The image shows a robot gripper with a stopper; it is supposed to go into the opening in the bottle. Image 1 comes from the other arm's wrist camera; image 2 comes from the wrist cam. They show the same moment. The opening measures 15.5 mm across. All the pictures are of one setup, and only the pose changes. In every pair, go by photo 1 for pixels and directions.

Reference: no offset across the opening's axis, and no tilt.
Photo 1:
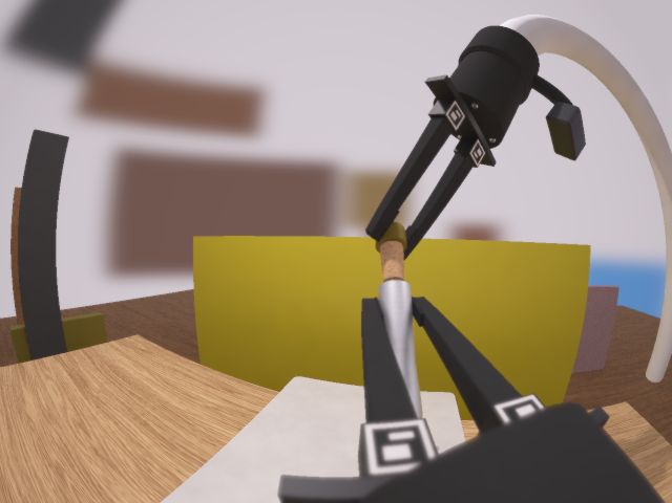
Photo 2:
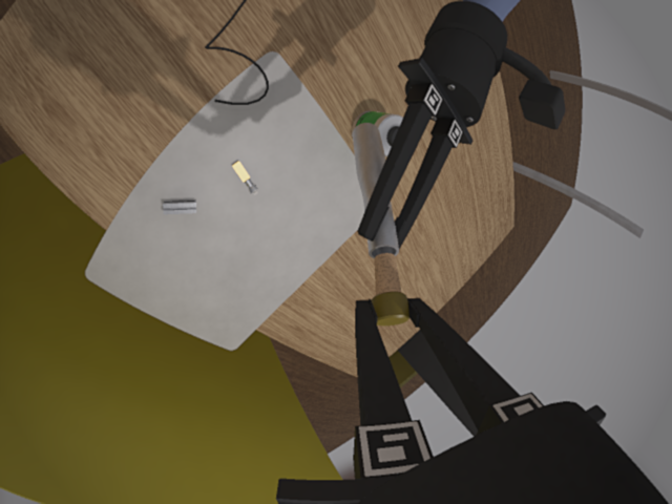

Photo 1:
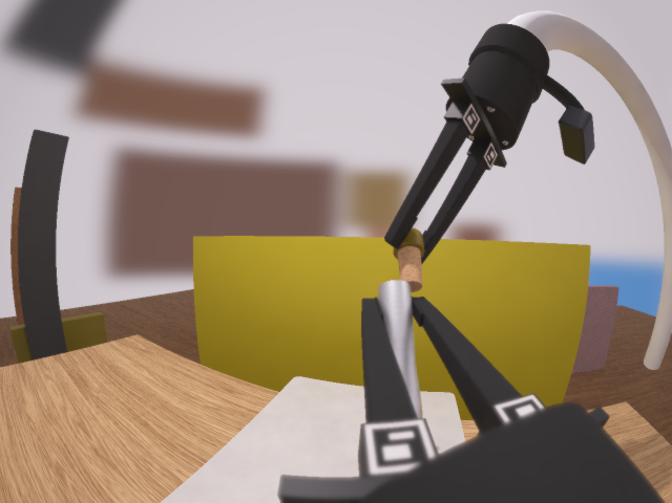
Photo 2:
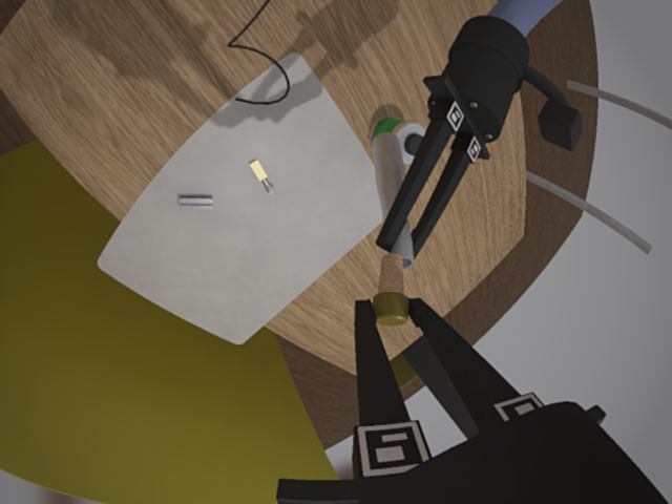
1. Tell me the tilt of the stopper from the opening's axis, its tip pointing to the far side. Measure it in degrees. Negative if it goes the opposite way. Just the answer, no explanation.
-4

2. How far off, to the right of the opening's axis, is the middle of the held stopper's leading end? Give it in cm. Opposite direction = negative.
1.03

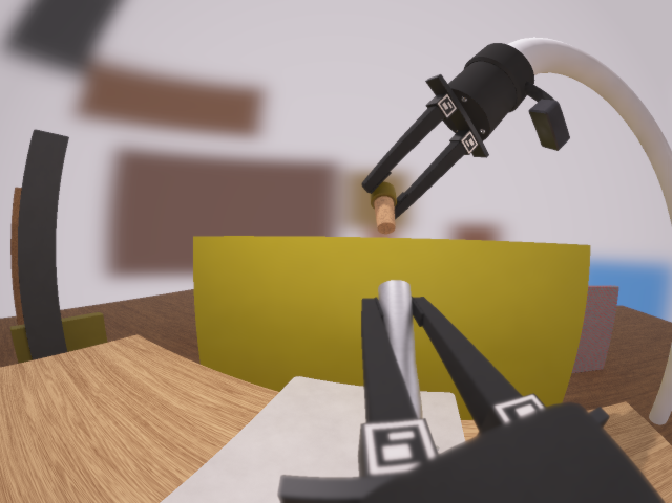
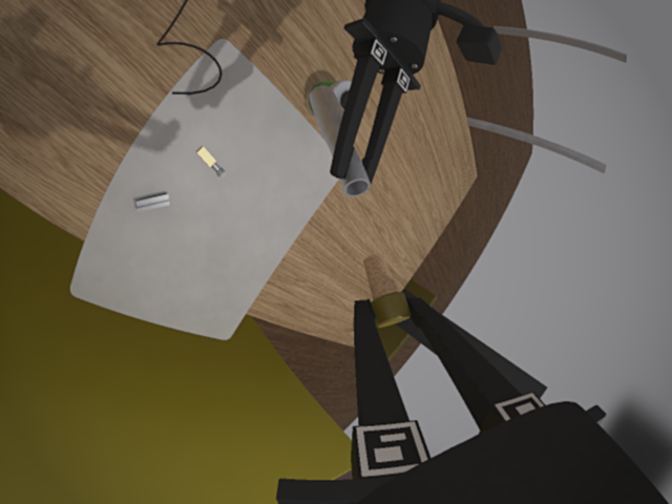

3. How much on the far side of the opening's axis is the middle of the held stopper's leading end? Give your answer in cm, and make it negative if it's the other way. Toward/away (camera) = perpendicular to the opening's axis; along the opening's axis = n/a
0.53

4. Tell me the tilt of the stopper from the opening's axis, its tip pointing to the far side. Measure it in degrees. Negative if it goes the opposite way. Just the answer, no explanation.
1

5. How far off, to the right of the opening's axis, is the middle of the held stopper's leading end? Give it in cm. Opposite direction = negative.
-0.23

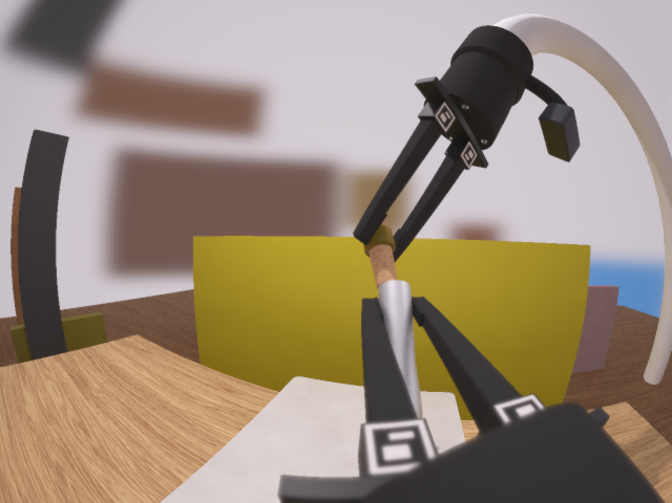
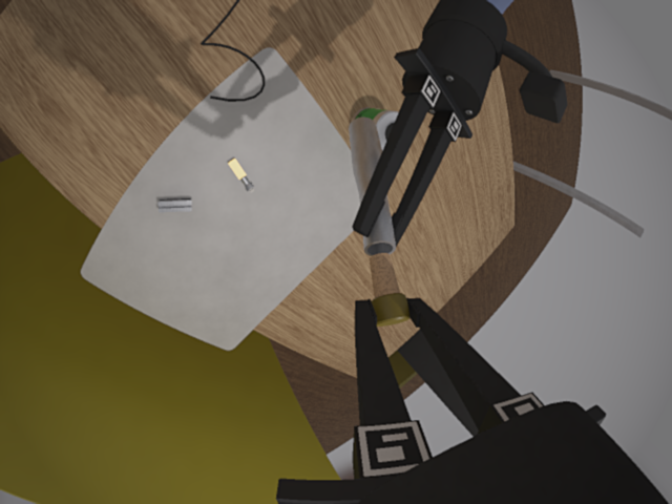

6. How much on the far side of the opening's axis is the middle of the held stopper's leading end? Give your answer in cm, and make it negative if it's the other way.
0.24

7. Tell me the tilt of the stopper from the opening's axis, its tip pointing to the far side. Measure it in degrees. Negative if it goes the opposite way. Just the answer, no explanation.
3

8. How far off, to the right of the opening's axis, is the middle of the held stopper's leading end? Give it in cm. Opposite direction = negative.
-0.40

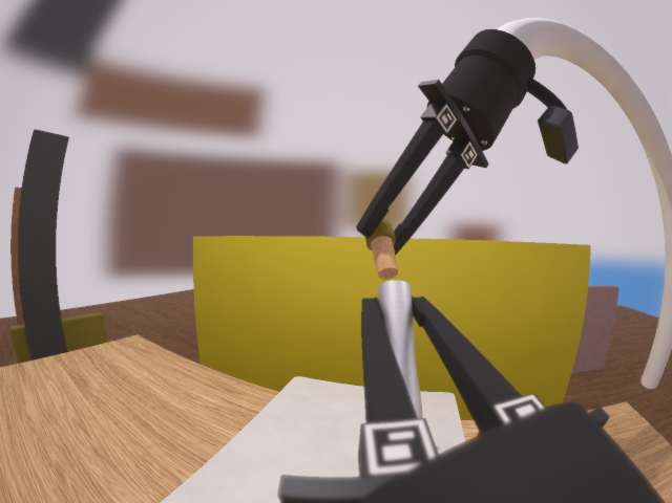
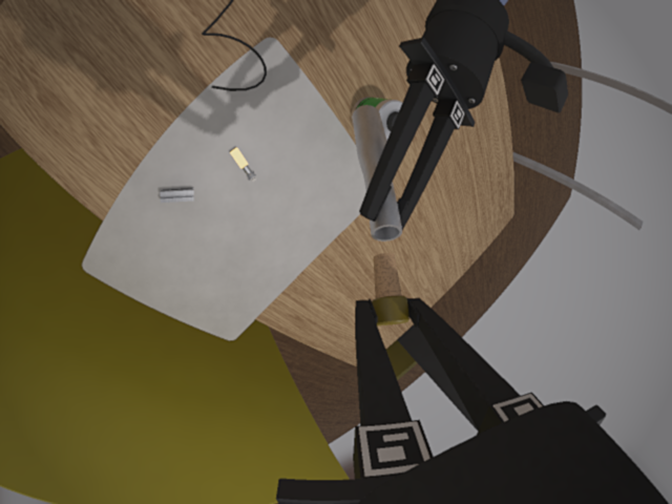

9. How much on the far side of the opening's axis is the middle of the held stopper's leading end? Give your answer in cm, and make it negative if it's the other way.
0.47

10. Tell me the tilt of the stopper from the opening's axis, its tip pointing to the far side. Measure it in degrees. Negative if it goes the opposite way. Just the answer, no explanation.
-2

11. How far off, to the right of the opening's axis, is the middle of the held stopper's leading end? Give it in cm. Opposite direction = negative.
-0.32

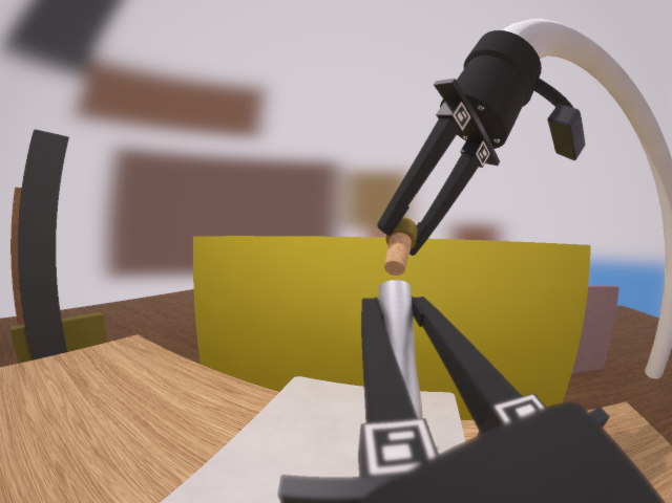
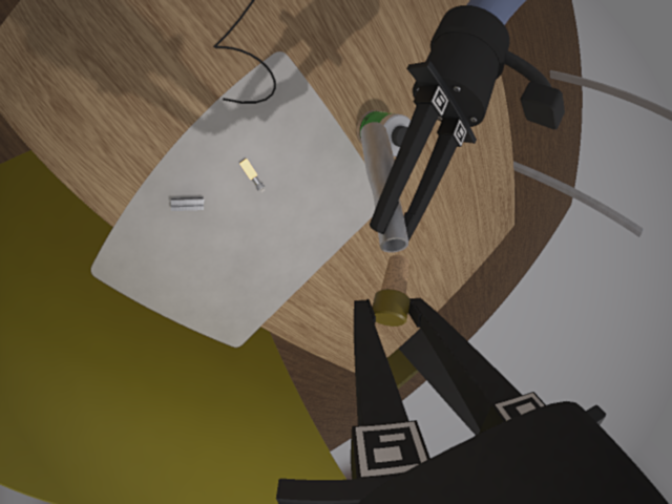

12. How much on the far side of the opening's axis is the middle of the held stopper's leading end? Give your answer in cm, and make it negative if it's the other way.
-0.18

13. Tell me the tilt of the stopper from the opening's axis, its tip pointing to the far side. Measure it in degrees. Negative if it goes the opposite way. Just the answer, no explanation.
-12

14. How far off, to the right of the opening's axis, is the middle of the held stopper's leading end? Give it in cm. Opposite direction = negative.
0.11
